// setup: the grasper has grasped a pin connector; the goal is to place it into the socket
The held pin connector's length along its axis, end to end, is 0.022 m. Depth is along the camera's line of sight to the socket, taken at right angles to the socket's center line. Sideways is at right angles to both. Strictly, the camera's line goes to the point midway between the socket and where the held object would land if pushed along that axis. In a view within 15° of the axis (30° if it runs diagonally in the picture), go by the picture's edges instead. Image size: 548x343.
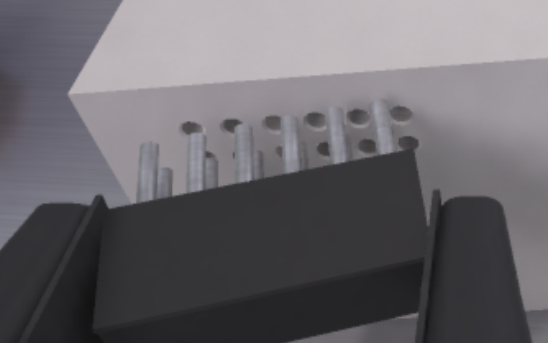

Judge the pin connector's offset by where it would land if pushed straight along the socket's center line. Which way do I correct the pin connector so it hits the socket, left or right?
right
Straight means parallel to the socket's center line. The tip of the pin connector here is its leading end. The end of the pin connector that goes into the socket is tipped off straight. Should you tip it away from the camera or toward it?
away
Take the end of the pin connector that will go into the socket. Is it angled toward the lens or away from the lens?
Toward the lens
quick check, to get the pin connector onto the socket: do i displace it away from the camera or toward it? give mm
away from the camera, 3 mm
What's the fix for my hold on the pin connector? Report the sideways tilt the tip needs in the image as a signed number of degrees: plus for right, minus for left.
15°
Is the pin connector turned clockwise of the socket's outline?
Yes.
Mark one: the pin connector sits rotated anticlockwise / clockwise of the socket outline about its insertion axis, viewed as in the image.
clockwise
